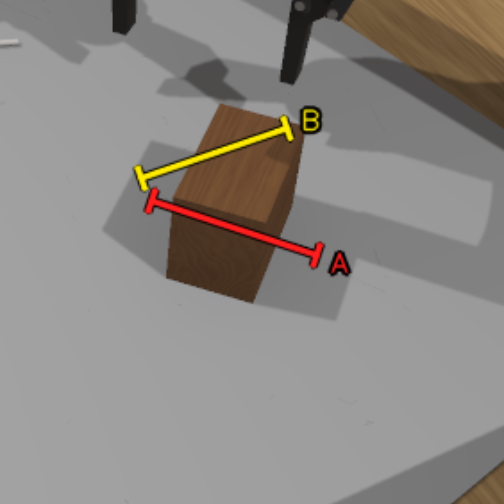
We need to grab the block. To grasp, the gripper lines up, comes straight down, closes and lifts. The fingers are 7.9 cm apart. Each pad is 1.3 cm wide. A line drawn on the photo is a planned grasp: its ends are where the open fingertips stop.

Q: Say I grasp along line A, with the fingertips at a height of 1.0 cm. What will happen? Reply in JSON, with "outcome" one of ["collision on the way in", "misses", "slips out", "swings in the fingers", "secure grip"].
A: {"outcome": "secure grip"}
